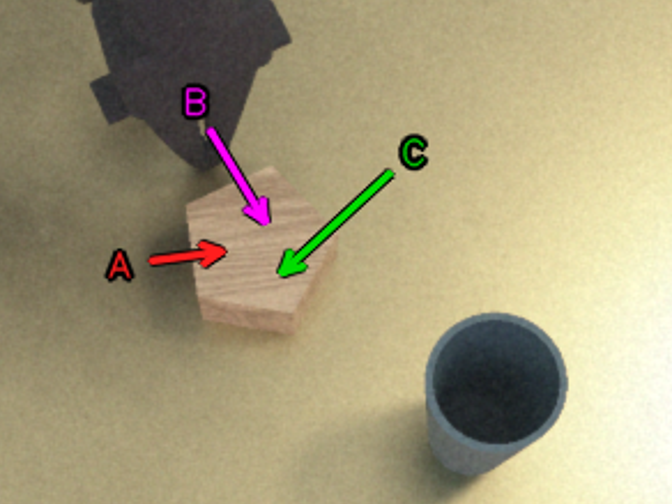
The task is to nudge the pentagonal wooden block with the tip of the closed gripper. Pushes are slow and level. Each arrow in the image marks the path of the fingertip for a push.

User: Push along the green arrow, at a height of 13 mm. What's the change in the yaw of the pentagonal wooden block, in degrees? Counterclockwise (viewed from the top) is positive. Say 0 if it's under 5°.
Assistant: -28
